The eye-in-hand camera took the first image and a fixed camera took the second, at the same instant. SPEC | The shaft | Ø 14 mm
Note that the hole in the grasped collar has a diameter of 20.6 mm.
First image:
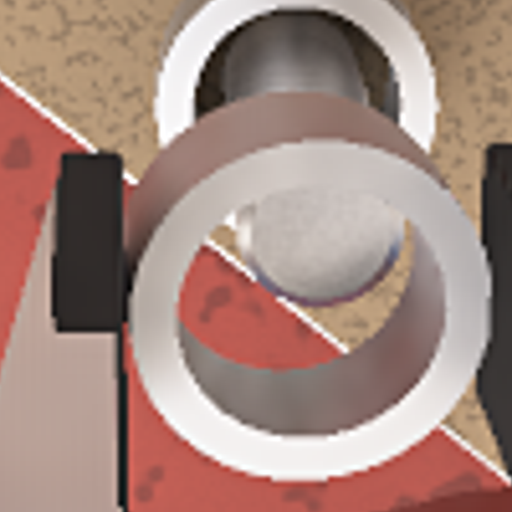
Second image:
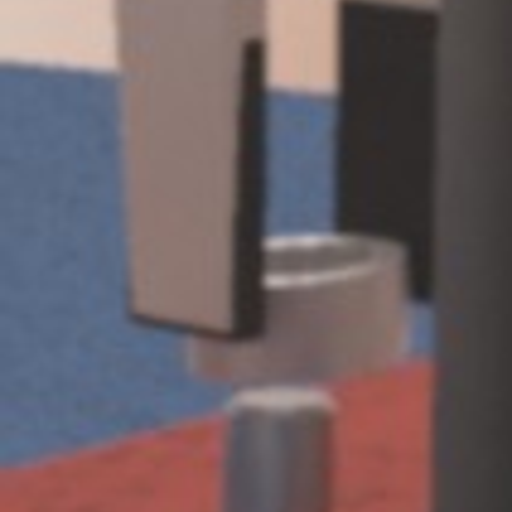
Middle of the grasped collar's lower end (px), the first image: (287, 253)
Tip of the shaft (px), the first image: (321, 233)
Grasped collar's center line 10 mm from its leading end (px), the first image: (306, 300)
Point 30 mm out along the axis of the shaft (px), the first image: (349, 374)
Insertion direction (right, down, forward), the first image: [0.01, -0.33, 0.95]
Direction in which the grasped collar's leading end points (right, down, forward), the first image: [-0.09, -0.35, 0.93]
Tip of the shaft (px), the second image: (281, 398)
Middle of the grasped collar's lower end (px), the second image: (300, 359)
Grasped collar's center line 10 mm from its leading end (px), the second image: (296, 283)
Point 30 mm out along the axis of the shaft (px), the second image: (288, 163)
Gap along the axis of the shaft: 4.5 mm
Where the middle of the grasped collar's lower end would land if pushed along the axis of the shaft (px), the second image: (299, 395)
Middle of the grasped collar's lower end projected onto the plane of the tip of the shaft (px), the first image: (284, 235)
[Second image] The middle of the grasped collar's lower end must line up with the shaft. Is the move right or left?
Left
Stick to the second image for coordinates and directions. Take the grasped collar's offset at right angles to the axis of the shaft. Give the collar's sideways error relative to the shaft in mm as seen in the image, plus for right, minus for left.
+2.2 mm
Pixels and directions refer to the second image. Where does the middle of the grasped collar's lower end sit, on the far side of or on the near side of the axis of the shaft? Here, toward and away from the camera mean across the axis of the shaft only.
Far side
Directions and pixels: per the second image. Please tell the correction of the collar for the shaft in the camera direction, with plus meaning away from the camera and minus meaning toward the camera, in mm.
-2.0 mm
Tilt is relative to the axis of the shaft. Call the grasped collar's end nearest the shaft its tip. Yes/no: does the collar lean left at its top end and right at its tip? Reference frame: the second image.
yes
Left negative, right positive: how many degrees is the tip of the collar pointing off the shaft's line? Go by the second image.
5°
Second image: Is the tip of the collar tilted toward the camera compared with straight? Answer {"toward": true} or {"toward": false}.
{"toward": false}
